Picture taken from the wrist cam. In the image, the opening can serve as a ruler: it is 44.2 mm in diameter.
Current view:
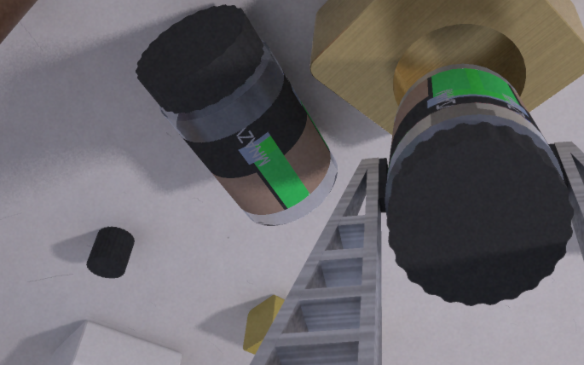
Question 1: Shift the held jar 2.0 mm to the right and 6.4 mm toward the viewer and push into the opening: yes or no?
No. Swing the held jar's rear end 24° away from the viewer, pivoting on its leading end. Then make that move, and slide it straight in.
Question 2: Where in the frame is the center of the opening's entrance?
(459, 83)
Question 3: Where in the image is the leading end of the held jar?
(459, 129)
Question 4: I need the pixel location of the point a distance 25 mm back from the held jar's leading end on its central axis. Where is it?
(464, 155)
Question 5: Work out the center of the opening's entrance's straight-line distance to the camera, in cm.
20.8 cm
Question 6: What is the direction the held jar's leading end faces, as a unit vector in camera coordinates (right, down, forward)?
[0.03, -0.45, 0.89]
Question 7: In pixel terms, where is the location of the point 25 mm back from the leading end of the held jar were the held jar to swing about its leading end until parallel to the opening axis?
(467, 184)
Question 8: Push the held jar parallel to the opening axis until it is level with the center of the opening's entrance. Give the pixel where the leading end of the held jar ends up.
(455, 100)
